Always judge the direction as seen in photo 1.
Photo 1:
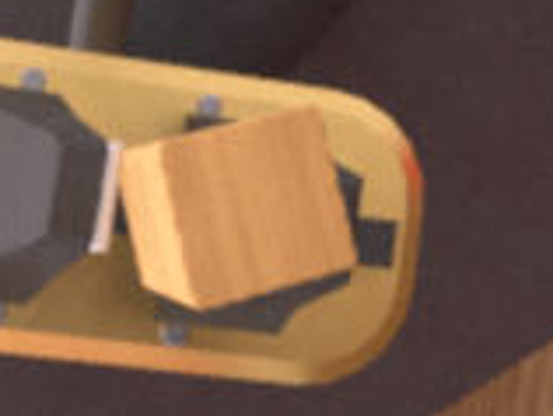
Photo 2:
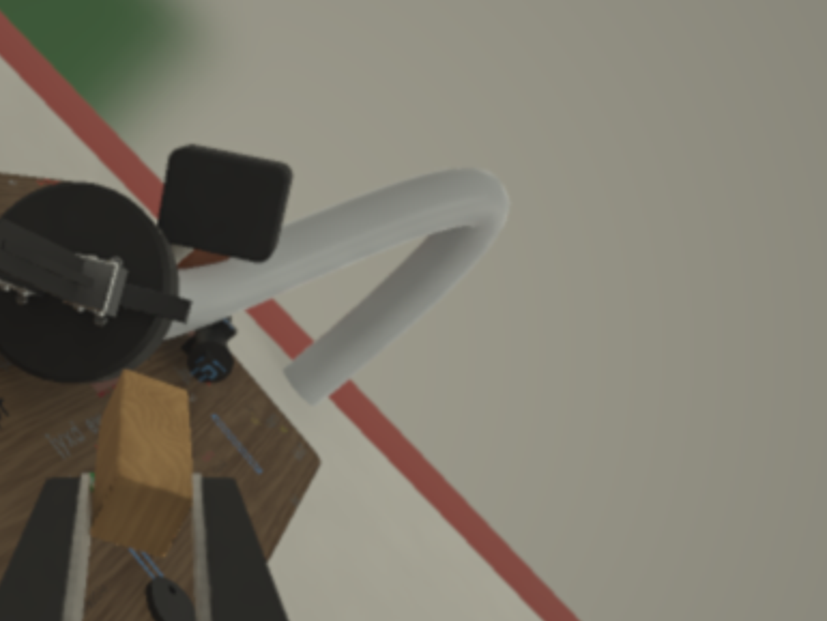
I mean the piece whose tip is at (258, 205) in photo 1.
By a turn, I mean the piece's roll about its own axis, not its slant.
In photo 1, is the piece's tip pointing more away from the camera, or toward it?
toward
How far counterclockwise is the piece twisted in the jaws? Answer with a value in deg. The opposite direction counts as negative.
22
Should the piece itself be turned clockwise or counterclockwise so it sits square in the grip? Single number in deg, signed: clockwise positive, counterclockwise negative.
22
